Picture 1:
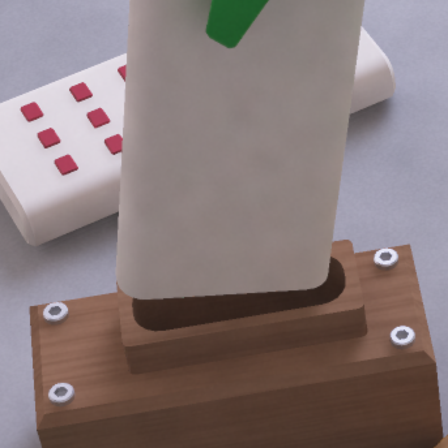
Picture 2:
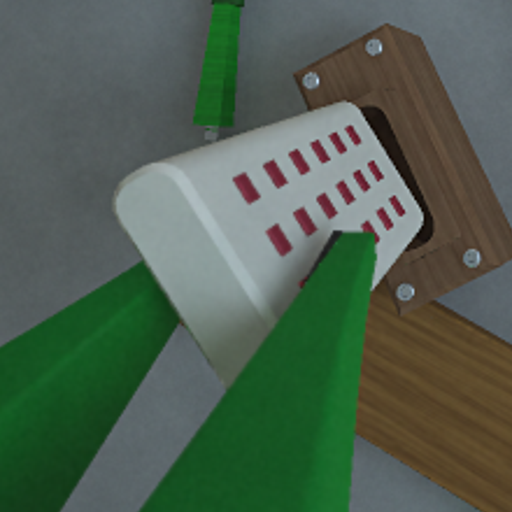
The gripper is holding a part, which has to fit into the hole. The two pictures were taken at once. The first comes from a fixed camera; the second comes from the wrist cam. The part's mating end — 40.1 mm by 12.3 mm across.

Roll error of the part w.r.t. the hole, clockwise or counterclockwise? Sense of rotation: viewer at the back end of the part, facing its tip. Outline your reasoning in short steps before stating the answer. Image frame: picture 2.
Across its tip, its midline runs from x=333, y=109 to x=409, y=231
Matched to the hole, that would run from x=337, y=107 to x=405, y=233
So it's rolled about 3° counterclockwise
Final answer: counterclockwise
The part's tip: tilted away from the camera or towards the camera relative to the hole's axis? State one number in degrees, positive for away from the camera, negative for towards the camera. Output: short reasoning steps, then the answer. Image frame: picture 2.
Tip at x=371, y=171
50 mm back along its center line: x=304, y=218
If it were straight, that would be at x=269, y=179
The difference has a component of 29.6 px towards the camera
At about 4.71 px/mm, that's 29.6 / 4.71 = 6.3 mm
Its back end leans asin(6.3 / 50) = 7° that way, so its tip points away from the camera
Final answer: 7
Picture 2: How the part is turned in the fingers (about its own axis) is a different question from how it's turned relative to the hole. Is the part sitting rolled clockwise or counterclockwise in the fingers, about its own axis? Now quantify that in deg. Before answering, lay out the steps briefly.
Across its tip, its midline runs from x=333, y=109 to x=409, y=231
Square in the fingers, that would run from x=370, y=99 to x=372, y=241
So it's rolled about 31° counterclockwise
Final answer: counterclockwise, 31 degrees
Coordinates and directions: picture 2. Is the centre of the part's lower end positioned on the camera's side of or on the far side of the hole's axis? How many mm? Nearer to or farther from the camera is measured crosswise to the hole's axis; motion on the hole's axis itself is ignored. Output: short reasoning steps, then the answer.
Picture 2: tip at x=371, y=171, hole at x=387, y=177
Picture 1: tip at x=222, y=276, hole at x=239, y=292
Let g be the gap along the axis, d the offset away from picture 2's camera, and s the offset downward in picture 2
s ≈ -2.0 mm
In picture 2 it looks 4.0 mm out along the axis: 0.38 g + 0.93 d + 0.01 s = 4.0
In picture 1 it looks 3.5 mm out along the axis: 0.68 g - 0.67 d - 0.29 s = 3.5
Solving: g = 6.1 mm, d = 1.8 mm
Final answer: far side, 1.8 mm
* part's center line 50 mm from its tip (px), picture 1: x=241, y=69
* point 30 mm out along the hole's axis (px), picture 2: x=338, y=182
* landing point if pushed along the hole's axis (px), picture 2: x=380, y=170
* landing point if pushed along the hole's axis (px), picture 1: x=226, y=298
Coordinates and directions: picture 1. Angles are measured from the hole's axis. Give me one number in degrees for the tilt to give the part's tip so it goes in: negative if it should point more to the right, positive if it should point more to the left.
-12°
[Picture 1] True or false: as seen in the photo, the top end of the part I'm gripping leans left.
False
